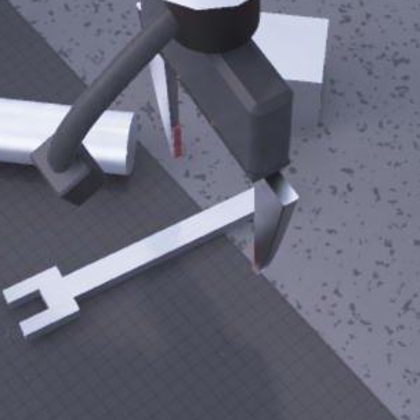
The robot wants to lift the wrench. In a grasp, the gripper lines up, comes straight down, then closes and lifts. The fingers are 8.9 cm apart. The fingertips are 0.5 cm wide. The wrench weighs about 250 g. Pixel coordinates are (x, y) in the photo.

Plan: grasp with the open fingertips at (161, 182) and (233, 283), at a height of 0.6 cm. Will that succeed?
Yes
